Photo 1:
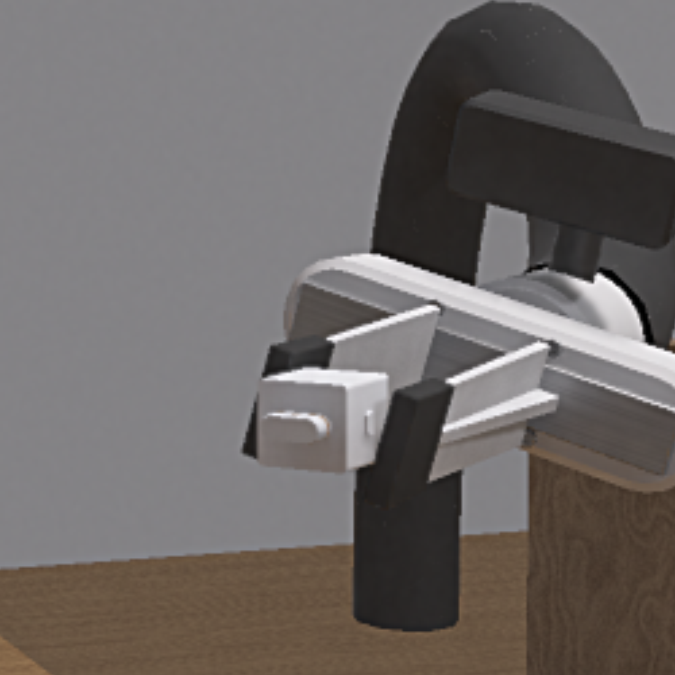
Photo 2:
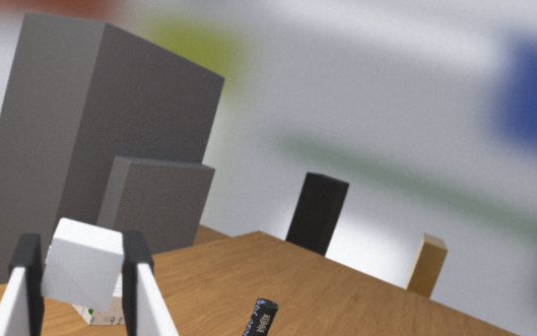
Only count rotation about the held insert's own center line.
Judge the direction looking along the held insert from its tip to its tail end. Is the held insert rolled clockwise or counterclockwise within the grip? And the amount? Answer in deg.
Counterclockwise, 16°
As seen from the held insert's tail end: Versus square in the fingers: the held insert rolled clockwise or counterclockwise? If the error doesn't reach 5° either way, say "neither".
Clockwise
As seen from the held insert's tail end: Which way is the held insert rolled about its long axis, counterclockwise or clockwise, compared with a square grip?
Clockwise
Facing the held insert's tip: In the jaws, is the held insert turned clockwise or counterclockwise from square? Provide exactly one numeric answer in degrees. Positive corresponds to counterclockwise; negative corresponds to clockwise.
16
